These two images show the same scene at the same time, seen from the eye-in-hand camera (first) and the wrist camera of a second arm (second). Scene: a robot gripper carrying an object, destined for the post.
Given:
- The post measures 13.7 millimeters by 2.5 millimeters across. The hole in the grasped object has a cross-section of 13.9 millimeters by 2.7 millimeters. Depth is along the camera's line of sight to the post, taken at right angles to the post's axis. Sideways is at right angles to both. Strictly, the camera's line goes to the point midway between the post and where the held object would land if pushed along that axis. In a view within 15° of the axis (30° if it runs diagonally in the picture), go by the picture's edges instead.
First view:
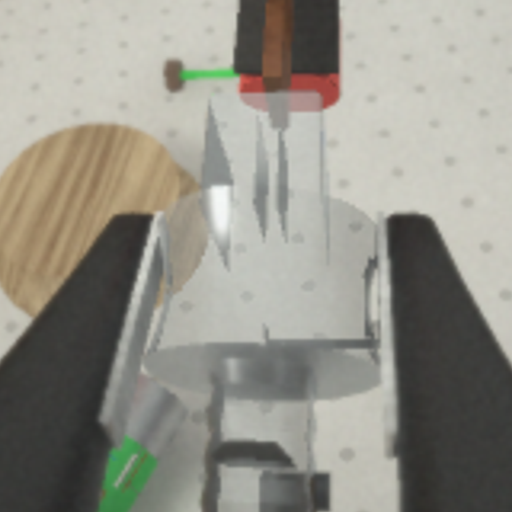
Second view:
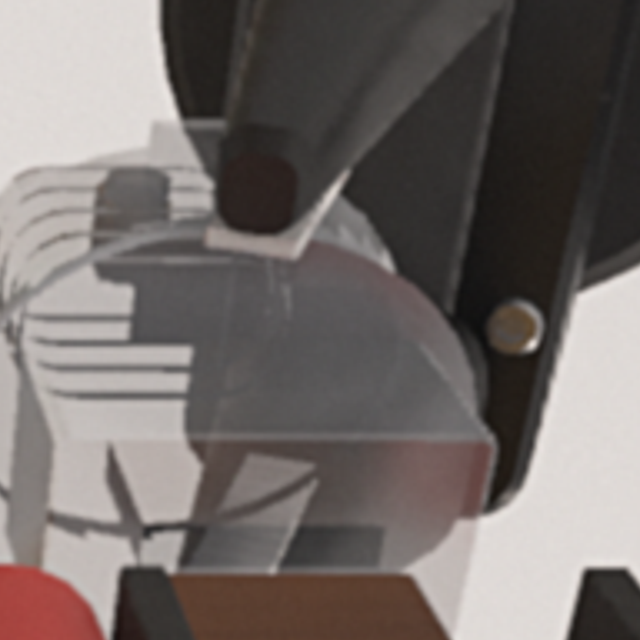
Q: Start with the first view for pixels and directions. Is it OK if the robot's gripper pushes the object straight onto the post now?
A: Yes. It's lined up and straight, so slide it straight on.
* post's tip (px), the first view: [275, 104]
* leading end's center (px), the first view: [274, 141]
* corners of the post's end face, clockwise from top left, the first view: [261, 77], [280, 76], [288, 129], [271, 130]
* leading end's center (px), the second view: [262, 546]
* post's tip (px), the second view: [285, 593]
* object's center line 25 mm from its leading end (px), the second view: [178, 378]
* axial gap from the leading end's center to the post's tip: 5.7 mm
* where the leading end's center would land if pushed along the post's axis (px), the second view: [285, 593]
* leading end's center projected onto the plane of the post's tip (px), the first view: [275, 104]
